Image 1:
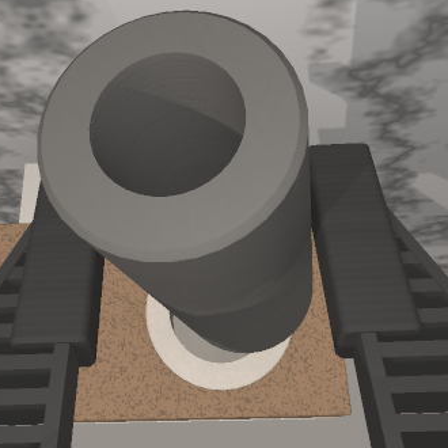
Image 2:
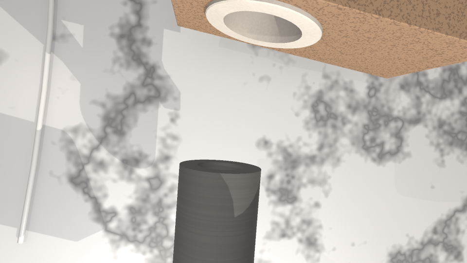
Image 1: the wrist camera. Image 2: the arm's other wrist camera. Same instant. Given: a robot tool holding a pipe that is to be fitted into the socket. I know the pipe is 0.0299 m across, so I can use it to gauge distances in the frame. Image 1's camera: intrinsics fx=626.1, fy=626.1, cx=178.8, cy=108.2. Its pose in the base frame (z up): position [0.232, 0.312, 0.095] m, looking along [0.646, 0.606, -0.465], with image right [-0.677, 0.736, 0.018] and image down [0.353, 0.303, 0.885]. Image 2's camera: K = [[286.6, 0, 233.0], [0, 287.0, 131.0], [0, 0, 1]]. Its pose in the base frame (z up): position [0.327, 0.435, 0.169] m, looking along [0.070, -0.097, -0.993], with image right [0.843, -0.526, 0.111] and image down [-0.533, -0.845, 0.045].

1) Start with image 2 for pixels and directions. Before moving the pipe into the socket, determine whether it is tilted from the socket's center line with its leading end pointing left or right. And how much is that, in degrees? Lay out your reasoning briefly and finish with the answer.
Leading end at (220, 165)
30 mm back along its center line: (214, 246)
If it were straight, that would be at (203, 244)
The difference has a component of 11.1 px right
At about 2.7 px/mm, that's 11.1 / 2.7 = 4.1 mm
Its rear end leans asin(4.1 / 30) = 8° that way, so its leading end points left
Answer: left, 8 degrees
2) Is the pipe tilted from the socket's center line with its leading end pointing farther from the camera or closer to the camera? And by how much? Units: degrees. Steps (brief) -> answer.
Leading end at (220, 165)
30 mm back along its center line: (214, 246)
If it were straight, that would be at (203, 244)
The difference has a component of 0.5 px farther from the camera
At about 1.15 px/mm, that's 0.5 / 1.15 = 0.4 mm
Its rear end leans asin(0.4 / 30) = 1° that way, so its leading end points closer to the camera
Answer: closer, 1 degree
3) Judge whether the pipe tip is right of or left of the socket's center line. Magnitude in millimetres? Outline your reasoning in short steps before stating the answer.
Leading end at (220, 165), socket at (262, 28)
Gap along the axis ≈ 53.4 mm
Pushed straight in, it lands at (251, 22)
Its miss has a component of 11.9 px left
Scale that way ≈ 2.7 px/mm
Offset = 11.9 / 2.7 = 4.4 mm
Answer: left, 4.4 mm
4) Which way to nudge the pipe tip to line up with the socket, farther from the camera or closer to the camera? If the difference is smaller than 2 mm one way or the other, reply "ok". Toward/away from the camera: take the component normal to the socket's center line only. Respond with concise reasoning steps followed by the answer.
Leading end at (220, 165), socket at (262, 28)
Gap along the axis ≈ 53.4 mm
Pushed straight in, it lands at (251, 22)
Its miss has a component of 3.9 px closer to the camera
Scale that way ≈ 0.96 px/mm
Offset = 3.9 / 0.96 = 4.1 mm
Answer: farther
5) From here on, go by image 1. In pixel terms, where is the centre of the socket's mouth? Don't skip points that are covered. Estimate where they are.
(219, 308)
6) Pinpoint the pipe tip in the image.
(243, 280)
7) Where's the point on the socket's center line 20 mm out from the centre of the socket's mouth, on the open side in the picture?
(219, 295)
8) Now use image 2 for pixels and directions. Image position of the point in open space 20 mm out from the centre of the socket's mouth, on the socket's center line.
(250, 80)
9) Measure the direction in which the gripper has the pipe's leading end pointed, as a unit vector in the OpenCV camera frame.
[0.08, -1.00, -0.04]
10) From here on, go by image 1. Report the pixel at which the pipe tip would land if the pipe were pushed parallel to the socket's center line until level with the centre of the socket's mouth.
(236, 320)
